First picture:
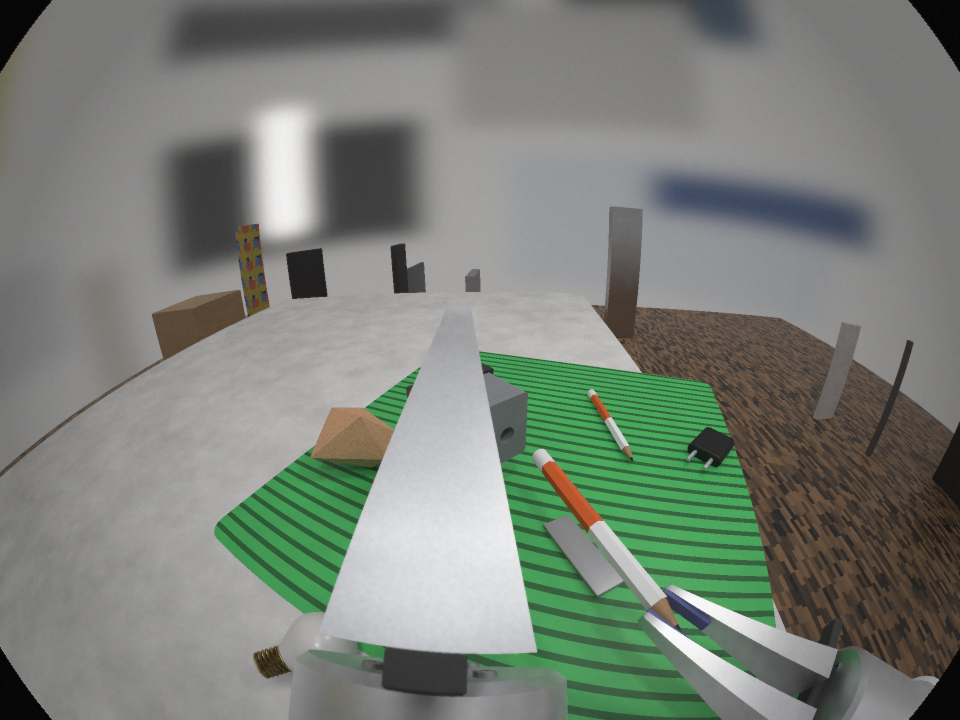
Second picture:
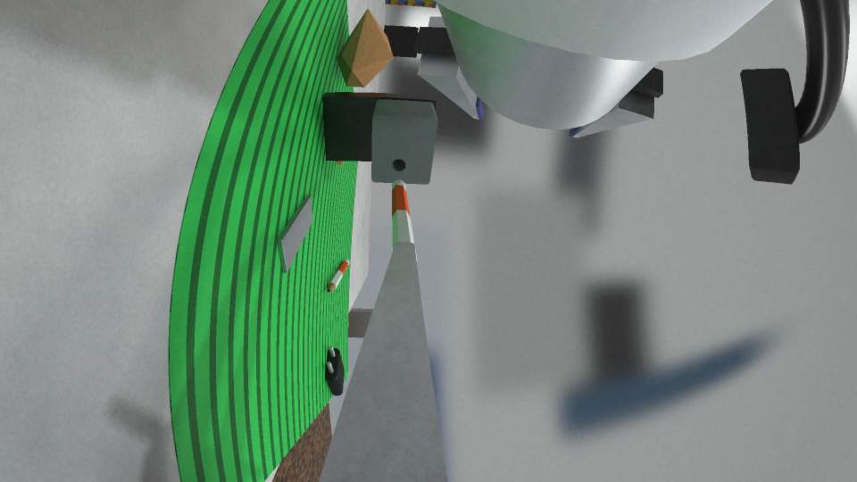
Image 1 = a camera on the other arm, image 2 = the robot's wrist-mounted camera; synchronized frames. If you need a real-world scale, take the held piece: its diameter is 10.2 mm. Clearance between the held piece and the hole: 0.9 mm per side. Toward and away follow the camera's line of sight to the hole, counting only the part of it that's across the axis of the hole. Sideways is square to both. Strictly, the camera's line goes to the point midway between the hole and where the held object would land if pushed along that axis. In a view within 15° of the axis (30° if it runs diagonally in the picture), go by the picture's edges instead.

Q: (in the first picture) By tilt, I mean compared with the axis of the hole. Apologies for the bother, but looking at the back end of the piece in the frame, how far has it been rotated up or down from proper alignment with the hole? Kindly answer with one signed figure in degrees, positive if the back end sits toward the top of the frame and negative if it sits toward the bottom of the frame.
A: -13°

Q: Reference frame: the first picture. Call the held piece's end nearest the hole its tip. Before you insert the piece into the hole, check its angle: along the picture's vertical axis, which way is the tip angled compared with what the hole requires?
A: Up

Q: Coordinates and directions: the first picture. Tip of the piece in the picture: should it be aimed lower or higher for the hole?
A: lower

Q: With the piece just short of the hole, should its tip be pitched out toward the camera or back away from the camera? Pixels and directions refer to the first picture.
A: Out toward the camera

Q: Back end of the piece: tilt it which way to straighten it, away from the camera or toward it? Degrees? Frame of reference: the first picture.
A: Away from the camera, 13°
